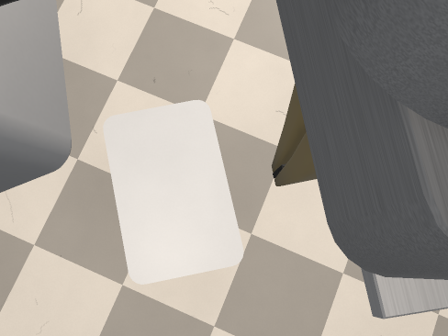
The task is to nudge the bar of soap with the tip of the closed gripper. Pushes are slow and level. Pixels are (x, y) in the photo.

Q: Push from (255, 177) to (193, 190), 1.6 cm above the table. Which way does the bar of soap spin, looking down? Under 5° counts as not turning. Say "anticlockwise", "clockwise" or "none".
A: none
